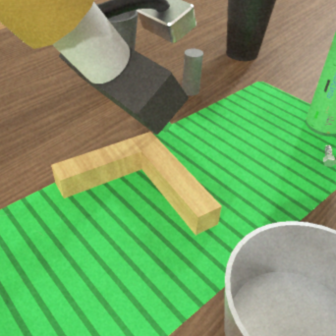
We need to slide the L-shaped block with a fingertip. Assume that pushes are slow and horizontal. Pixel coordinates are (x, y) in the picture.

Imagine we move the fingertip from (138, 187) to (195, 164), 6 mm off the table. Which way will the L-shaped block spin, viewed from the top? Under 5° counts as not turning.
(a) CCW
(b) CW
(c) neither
a
